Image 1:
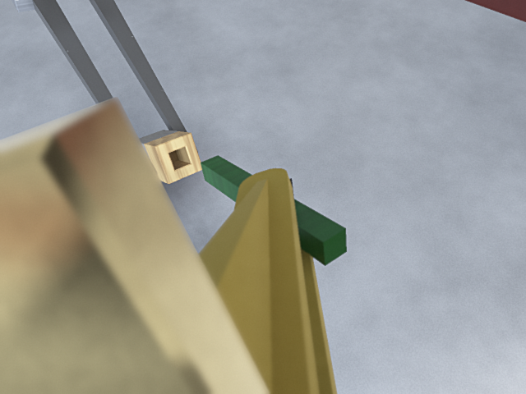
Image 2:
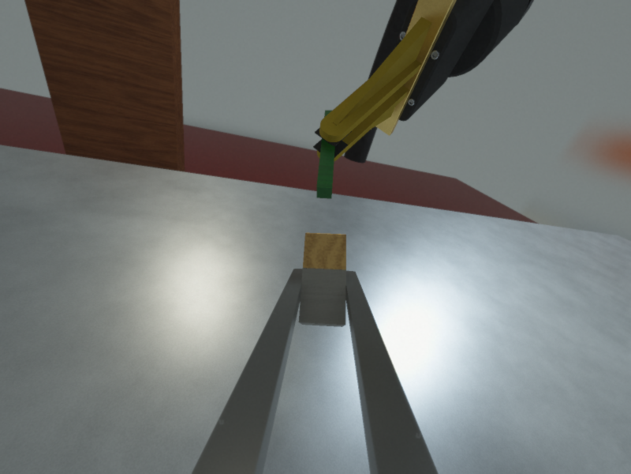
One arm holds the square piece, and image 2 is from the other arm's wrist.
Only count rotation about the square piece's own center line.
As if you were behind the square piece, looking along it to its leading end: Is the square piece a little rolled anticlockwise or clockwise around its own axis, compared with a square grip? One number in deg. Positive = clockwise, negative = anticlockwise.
6
